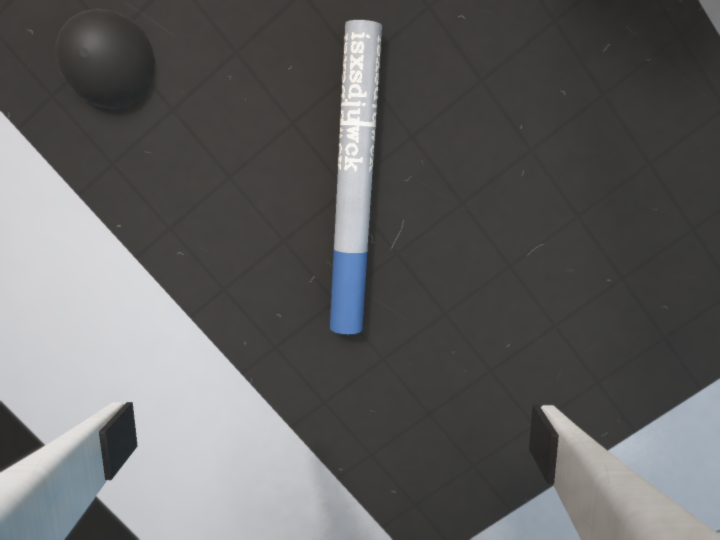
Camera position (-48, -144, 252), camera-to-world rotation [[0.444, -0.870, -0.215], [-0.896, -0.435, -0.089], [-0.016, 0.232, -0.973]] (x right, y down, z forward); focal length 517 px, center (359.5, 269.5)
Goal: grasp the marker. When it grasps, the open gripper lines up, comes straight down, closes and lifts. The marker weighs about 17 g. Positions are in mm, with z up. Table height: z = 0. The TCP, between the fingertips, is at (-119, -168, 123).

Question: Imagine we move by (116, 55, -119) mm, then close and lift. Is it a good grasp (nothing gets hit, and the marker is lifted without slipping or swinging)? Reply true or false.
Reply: true

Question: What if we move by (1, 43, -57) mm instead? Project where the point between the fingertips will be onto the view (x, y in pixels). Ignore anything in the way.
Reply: (240, 297)

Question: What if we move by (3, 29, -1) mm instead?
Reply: (240, 371)

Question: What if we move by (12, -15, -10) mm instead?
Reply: (397, 395)

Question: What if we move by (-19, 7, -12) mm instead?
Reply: (287, 444)

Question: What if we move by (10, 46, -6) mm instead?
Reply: (199, 318)

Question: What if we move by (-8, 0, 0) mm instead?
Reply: (320, 449)

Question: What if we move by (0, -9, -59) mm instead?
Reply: (363, 355)
